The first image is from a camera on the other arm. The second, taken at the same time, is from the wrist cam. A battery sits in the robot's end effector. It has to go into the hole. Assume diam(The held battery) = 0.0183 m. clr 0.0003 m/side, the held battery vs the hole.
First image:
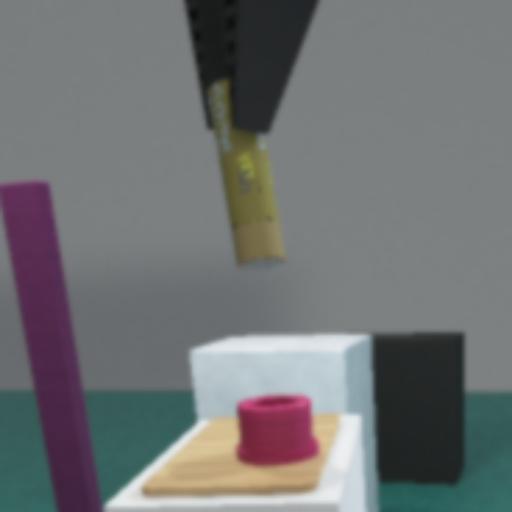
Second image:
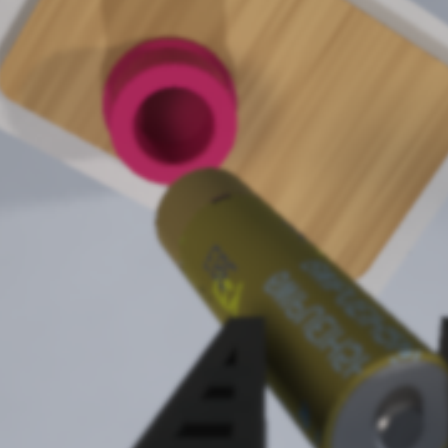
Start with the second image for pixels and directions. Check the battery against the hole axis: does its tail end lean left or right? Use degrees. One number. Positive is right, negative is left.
+15

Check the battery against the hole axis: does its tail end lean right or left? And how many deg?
right, 15°

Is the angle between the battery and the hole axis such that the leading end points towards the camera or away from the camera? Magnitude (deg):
towards, 3°
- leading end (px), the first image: [261, 264]
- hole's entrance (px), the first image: [273, 401]
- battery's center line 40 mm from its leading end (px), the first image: [243, 157]
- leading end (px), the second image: [203, 215]
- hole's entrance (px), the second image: [174, 126]
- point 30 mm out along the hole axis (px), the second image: [181, 169]
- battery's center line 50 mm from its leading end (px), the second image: [335, 358]
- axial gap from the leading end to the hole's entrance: 52 mm
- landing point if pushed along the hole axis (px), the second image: [185, 128]
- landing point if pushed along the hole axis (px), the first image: [272, 399]

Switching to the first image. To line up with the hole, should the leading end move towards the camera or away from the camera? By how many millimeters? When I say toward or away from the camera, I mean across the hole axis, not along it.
towards, 3 mm

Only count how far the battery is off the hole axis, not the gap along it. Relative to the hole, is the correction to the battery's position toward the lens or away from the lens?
Toward the lens
